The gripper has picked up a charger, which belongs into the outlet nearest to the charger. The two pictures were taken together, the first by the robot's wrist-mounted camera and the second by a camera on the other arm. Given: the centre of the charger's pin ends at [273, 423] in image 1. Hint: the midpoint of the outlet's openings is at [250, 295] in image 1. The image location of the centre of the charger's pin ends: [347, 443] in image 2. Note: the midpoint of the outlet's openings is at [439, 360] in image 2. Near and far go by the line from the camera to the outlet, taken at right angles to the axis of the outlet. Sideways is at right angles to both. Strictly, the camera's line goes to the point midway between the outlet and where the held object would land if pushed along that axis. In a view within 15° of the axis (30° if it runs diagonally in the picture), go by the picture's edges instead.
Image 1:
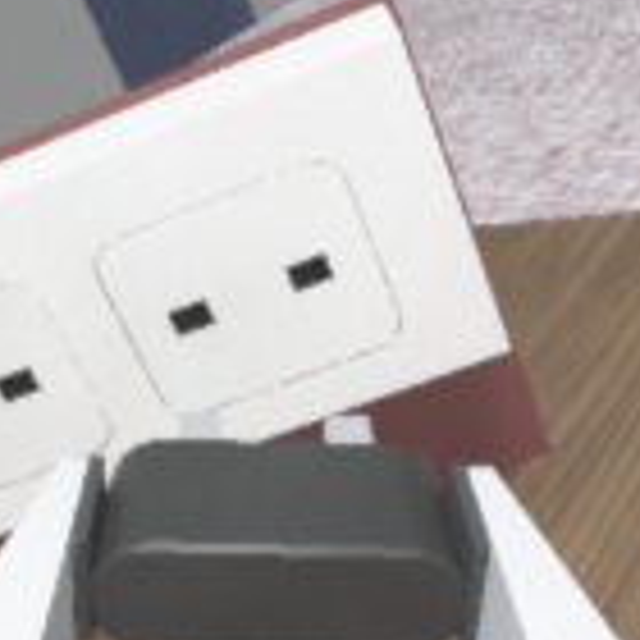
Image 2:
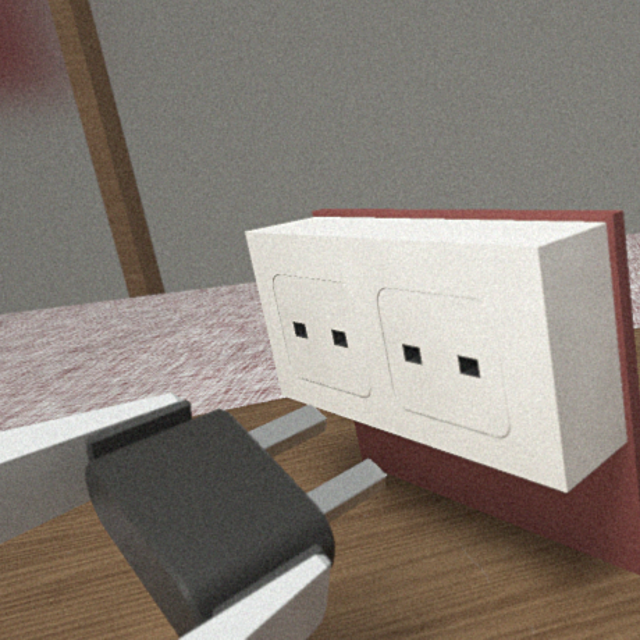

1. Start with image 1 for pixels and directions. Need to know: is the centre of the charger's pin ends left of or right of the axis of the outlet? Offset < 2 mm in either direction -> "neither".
Right

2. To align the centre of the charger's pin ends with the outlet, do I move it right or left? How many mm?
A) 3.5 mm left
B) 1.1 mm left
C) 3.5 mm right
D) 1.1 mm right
A

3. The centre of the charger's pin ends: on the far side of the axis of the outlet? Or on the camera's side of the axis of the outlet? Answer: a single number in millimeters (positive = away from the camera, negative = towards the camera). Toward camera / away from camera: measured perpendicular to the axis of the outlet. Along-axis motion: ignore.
8.2

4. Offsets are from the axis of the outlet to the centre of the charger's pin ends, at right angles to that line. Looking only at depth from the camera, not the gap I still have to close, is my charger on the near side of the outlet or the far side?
It's on the far side.

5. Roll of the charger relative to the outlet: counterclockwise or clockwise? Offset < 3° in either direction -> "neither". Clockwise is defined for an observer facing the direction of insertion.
Clockwise

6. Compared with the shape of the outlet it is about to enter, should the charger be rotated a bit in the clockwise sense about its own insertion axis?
No
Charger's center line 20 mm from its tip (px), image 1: [275, 496]
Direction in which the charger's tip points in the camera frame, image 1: [-0.02, -0.46, 0.89]
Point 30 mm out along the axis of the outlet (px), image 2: [339, 408]
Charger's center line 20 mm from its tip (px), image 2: [263, 488]
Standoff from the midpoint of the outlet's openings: 29.8 mm
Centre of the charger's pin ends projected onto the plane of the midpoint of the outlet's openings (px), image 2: [445, 392]
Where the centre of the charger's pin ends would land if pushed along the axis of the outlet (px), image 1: [271, 338]

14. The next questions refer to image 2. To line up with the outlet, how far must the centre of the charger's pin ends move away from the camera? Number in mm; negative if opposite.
-3.8

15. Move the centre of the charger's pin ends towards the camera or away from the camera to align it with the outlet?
Towards
